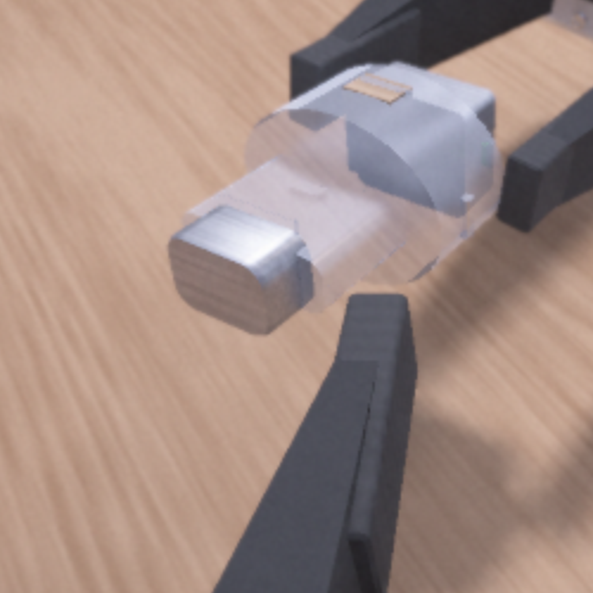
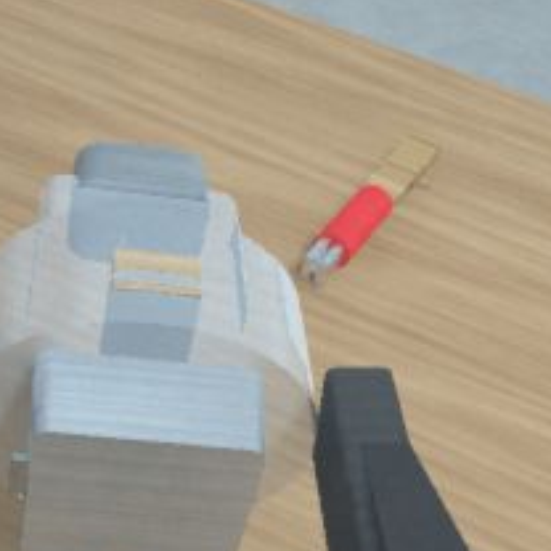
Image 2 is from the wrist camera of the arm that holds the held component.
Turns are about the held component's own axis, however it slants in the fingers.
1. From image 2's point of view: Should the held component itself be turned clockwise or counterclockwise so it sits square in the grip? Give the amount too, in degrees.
7.6 deg counterclockwise
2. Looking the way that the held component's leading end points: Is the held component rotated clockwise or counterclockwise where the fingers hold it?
clockwise
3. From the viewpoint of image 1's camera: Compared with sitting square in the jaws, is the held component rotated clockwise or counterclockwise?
counterclockwise
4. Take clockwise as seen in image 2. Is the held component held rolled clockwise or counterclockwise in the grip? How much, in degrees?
7.6 deg clockwise
